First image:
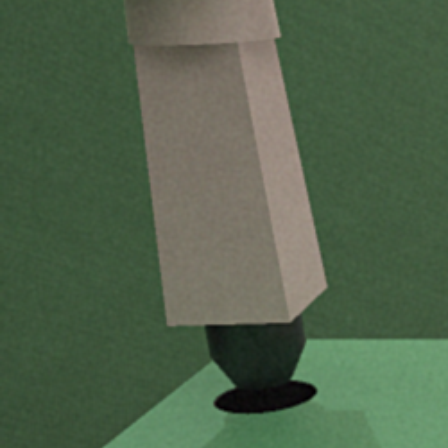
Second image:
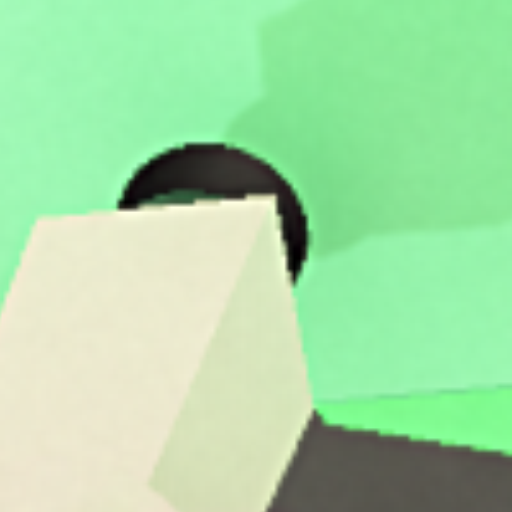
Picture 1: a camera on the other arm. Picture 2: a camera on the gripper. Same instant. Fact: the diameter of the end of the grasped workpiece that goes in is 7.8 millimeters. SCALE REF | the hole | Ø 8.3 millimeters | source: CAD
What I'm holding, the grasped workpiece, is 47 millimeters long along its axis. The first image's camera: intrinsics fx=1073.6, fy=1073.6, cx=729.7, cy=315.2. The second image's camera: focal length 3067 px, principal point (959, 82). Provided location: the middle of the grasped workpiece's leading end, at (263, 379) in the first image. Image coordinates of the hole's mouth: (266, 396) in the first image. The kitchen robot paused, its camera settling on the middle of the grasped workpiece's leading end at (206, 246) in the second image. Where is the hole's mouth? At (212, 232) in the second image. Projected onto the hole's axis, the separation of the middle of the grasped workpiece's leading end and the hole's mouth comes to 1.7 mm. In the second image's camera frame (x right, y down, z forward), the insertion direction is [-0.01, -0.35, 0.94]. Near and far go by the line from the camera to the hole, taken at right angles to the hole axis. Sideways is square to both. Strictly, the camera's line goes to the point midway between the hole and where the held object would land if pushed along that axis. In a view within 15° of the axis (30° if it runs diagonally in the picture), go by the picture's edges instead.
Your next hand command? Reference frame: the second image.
Swing the grasped workpiece's back end 3° to the left, pivoting on its tip. Then push it straight in.

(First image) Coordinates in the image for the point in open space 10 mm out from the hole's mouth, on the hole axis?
(253, 287)

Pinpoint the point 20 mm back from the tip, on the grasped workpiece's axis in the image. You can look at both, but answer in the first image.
(225, 153)

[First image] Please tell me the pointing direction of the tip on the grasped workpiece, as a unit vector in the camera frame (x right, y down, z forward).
[0.02, 0.95, 0.32]

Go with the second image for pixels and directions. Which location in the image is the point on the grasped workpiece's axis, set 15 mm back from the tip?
(138, 405)

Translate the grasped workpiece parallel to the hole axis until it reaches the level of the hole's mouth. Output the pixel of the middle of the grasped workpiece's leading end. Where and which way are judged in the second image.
(215, 231)

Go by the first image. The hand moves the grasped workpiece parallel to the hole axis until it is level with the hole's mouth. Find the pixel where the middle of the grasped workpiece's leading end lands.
(266, 396)
